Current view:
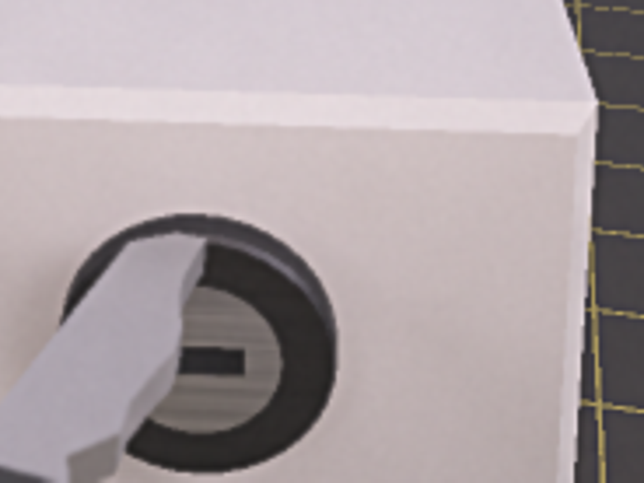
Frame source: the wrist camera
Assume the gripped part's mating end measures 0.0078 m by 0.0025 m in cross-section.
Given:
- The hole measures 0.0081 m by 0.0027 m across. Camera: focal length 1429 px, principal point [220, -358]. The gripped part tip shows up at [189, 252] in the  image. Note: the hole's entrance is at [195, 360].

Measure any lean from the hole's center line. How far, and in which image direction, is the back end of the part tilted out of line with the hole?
14° to the left

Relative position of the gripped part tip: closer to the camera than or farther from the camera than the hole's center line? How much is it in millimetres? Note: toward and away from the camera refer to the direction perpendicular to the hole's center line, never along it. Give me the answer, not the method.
13.0 mm closer

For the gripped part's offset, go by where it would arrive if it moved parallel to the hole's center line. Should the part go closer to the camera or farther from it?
Farther

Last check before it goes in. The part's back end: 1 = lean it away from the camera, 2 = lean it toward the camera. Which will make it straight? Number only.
1

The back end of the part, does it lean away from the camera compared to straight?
No

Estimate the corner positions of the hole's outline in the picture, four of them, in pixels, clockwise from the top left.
[146, 343], [245, 347], [245, 376], [146, 372]

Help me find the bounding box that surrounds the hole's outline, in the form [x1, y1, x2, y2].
[146, 343, 245, 376]

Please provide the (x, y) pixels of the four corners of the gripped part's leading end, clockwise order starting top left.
[176, 232], [205, 239], [203, 271], [173, 264]

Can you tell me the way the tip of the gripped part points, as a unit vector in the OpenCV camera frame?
[0.27, -0.01, 0.96]

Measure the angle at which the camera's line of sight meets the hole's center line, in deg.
41

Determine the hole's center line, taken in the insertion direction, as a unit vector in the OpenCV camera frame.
[0.06, -0.24, 0.97]

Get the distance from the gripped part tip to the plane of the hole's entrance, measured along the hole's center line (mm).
4.1

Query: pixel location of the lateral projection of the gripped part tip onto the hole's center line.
[191, 398]

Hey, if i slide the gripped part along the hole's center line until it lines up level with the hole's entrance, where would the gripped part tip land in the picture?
[194, 217]
